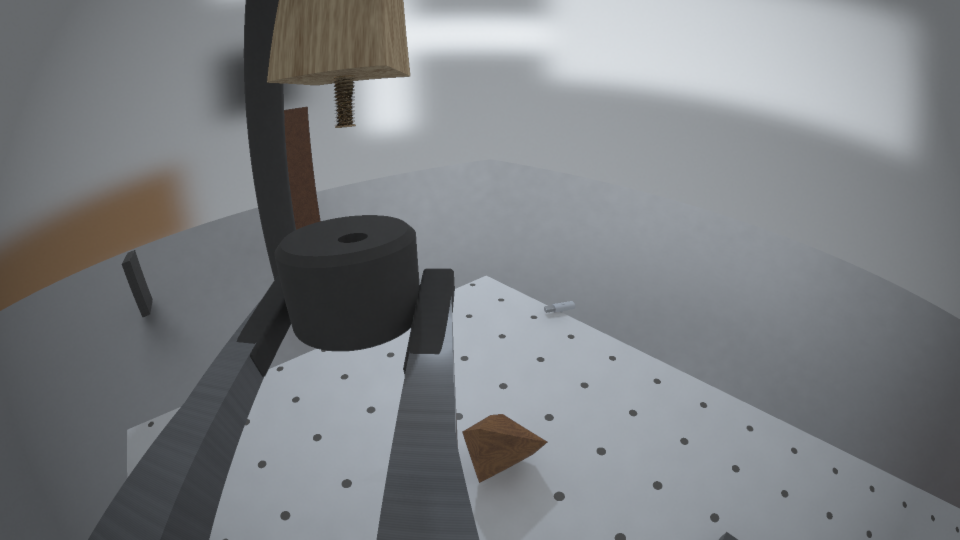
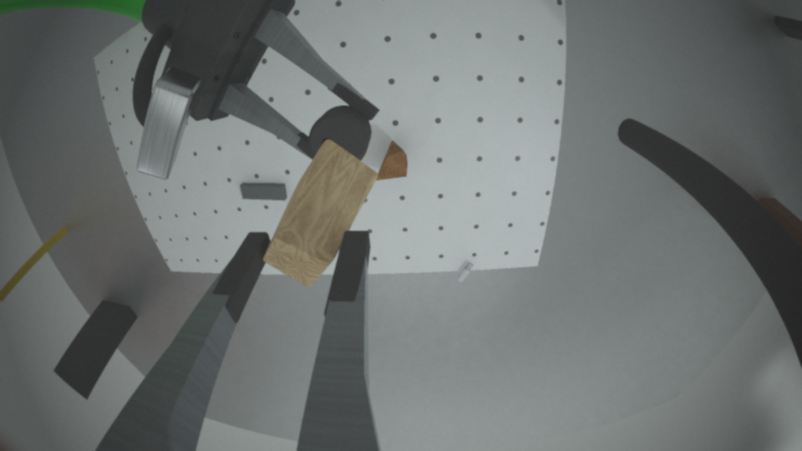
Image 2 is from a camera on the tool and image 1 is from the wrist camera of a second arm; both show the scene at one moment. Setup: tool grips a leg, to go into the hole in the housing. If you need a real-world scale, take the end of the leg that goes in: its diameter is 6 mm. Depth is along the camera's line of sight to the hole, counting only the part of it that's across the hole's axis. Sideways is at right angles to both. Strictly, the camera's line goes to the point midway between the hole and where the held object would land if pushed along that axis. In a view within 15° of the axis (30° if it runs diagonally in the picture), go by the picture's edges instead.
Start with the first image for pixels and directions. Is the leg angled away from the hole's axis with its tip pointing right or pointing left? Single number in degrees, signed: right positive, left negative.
-0.6
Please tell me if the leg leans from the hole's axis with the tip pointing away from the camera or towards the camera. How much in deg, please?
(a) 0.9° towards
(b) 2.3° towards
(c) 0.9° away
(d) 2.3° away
d
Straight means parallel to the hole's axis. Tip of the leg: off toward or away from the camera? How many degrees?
Away, 2.3°
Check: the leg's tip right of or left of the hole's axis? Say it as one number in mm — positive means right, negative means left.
0.6
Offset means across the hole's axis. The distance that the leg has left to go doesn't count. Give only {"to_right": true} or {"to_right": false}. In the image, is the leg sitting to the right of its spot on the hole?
{"to_right": true}
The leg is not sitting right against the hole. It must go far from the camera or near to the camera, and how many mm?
Near to the camera, by 14.9 mm.
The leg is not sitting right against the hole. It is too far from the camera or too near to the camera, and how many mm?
Too far from the camera, by 14.9 mm.
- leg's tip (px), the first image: (345, 127)
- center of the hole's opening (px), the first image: (352, 237)
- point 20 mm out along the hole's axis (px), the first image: (344, 154)
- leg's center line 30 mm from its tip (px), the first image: (344, 18)
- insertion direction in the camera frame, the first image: [0.00, 0.91, 0.41]
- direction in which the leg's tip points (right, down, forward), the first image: [-0.02, 0.90, 0.44]
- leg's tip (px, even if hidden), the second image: (342, 168)
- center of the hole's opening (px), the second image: (327, 144)
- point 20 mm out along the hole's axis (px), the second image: (319, 155)
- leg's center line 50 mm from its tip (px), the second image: (315, 219)
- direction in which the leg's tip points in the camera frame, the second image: [0.04, -0.57, 0.82]
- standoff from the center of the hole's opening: 26.5 mm
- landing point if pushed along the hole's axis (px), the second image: (350, 150)
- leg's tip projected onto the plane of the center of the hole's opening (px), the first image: (353, 222)
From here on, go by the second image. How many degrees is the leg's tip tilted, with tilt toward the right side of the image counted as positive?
2.1°
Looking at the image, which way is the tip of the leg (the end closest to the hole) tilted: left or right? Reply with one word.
right
